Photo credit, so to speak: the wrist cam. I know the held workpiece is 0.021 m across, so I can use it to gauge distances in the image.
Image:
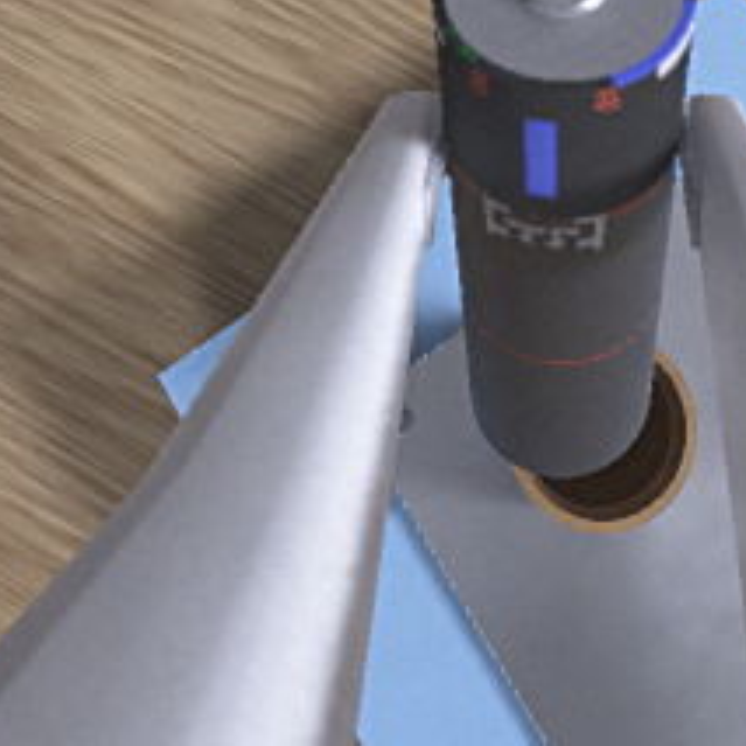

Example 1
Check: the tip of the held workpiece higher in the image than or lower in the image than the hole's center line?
Higher

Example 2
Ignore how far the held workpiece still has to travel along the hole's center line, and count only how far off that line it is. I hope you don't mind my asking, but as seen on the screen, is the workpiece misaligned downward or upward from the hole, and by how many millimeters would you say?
Upward, 4.5 mm

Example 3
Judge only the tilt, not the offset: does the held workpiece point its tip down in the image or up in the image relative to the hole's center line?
Down

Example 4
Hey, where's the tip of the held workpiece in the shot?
x=560, y=387

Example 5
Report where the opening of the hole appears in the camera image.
x=602, y=428

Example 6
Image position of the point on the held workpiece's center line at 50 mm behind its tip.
x=562, y=134

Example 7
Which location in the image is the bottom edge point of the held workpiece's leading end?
x=560, y=479

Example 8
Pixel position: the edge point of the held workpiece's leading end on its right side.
x=649, y=388

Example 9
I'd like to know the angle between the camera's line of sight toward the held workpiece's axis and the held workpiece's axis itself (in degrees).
25°

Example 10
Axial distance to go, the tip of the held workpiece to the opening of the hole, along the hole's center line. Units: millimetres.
Unclear from nearly end-on: roughly 4 to 22 mm. A look from the side would settle it.

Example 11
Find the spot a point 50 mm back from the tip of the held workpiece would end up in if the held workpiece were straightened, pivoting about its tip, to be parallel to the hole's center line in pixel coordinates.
x=560, y=378

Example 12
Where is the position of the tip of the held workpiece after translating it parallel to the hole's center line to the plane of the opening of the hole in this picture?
x=560, y=389
